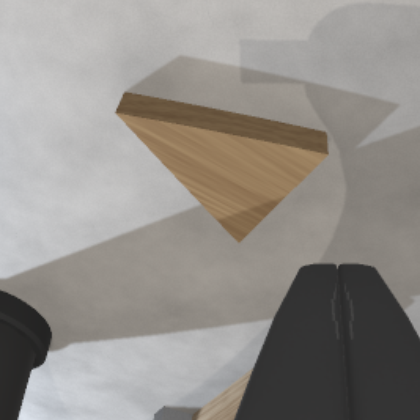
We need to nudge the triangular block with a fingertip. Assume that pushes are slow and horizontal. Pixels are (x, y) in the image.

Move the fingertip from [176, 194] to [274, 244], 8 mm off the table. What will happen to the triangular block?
It slides, and turns counterclockwise by about 15° (seen from above).
